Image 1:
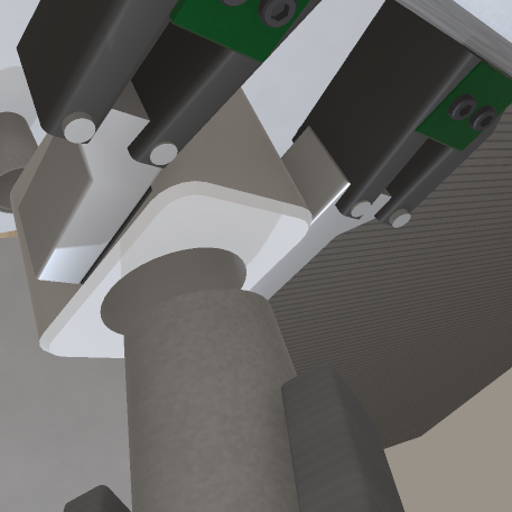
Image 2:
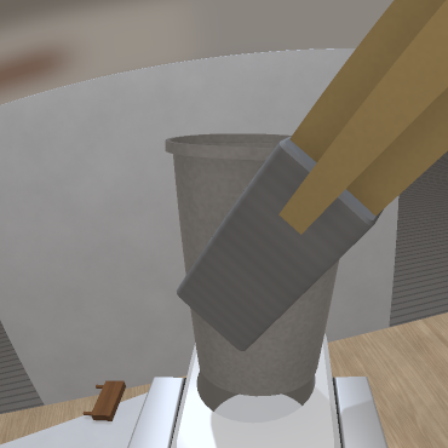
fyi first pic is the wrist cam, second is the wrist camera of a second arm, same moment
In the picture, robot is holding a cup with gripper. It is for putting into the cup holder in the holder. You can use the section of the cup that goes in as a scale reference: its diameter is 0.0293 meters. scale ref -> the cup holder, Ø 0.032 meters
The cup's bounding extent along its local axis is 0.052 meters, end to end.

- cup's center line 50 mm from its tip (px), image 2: (265, 149)
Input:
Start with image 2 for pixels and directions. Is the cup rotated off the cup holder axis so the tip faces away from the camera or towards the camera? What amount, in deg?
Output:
towards, 8 degrees
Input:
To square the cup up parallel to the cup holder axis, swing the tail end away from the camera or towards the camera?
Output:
towards
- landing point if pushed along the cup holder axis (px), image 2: (259, 389)
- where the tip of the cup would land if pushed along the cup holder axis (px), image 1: (182, 282)
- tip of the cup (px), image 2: (258, 359)
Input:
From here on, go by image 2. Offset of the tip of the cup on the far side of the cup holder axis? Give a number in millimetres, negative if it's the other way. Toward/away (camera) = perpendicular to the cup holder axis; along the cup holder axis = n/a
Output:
-4.5
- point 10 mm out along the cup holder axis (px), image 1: (190, 336)
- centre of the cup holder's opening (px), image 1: (175, 295)
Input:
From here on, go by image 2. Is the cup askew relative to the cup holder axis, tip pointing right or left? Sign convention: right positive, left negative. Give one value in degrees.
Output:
-4
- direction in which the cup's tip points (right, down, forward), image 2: [-0.05, 0.89, 0.45]
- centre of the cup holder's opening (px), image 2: (255, 377)
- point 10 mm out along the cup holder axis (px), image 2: (253, 349)
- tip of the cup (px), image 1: (198, 325)
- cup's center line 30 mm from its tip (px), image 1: (231, 485)
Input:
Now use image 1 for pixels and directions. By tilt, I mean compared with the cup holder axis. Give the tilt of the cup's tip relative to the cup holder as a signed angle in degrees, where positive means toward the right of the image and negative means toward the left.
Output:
+8°
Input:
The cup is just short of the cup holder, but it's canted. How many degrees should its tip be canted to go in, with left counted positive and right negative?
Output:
+8°
